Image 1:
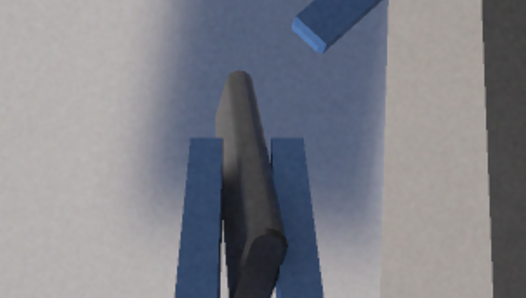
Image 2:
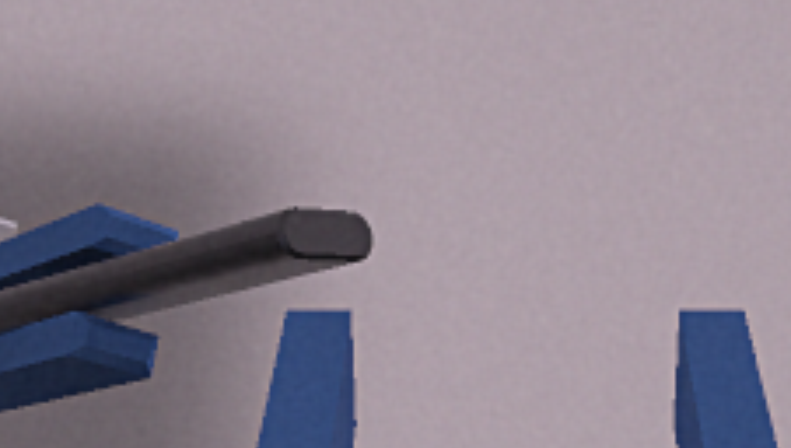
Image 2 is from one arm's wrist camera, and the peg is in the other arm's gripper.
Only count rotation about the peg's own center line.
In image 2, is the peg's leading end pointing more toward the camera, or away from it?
toward
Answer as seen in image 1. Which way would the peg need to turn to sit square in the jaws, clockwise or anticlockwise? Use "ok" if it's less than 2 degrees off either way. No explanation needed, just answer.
anticlockwise
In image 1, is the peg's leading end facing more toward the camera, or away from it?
away
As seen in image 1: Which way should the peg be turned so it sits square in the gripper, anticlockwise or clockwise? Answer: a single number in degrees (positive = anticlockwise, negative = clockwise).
+16
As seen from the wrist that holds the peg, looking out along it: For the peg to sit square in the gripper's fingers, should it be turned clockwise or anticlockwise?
anticlockwise
